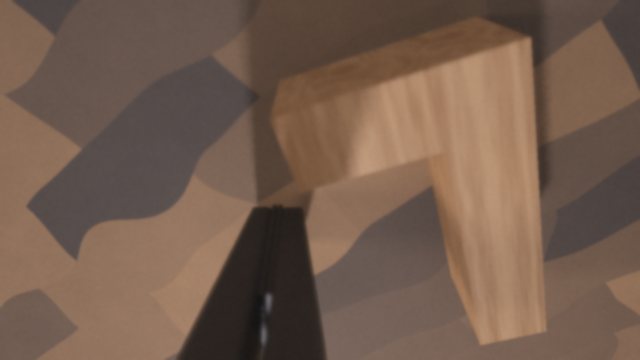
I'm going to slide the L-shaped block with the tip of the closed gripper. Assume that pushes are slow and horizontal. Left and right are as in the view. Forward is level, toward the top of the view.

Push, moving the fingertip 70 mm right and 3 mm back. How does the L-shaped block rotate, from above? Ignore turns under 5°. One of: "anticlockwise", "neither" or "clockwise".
anticlockwise
